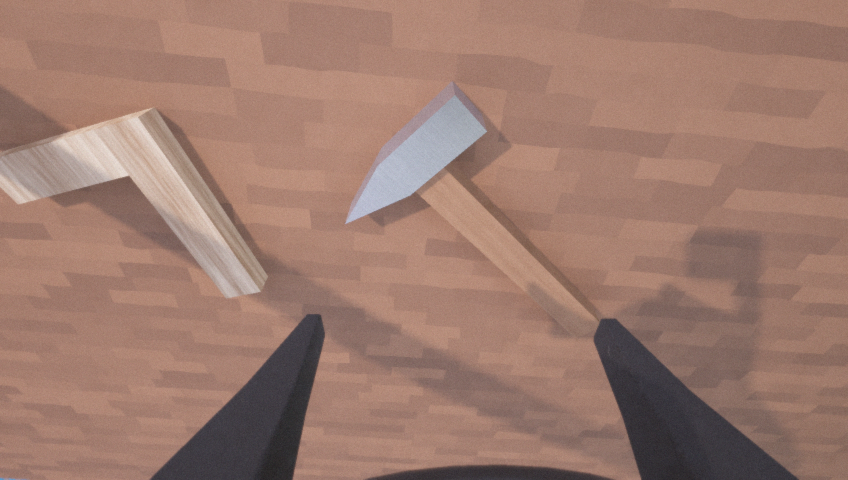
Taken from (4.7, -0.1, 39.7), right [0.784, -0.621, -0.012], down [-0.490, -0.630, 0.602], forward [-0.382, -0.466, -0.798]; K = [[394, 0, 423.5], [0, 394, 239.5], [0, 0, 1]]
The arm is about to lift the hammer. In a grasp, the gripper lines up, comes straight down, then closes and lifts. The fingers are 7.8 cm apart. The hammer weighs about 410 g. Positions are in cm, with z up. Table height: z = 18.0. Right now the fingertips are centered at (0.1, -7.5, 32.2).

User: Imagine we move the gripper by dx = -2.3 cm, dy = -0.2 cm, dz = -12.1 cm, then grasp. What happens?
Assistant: It's held firmly, and lifts cleanly.
